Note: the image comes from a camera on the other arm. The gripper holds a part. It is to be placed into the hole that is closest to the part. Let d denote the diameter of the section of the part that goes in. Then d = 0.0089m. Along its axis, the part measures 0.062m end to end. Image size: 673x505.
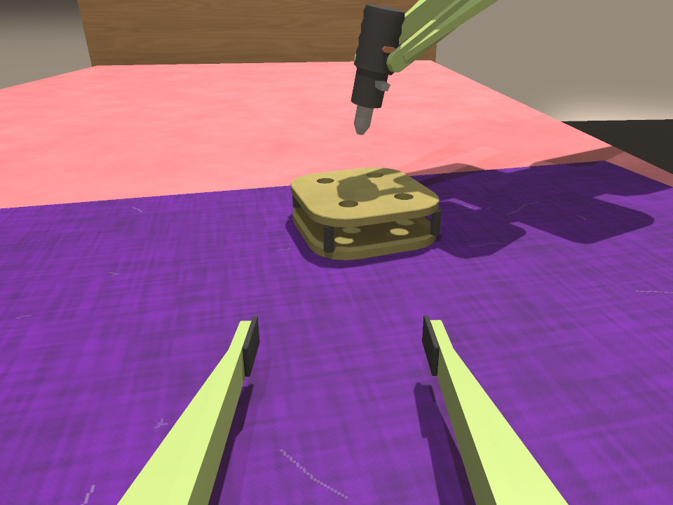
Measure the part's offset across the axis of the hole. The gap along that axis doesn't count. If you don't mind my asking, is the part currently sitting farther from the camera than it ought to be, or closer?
farther

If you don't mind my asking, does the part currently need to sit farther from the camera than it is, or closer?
closer

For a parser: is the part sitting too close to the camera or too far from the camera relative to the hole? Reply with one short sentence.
It is too far from the camera.

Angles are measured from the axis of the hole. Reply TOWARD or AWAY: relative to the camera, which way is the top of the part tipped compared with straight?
TOWARD

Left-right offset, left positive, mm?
8.5 mm

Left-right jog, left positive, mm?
-8.5 mm

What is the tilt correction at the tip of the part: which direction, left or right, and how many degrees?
Right, 10.9°
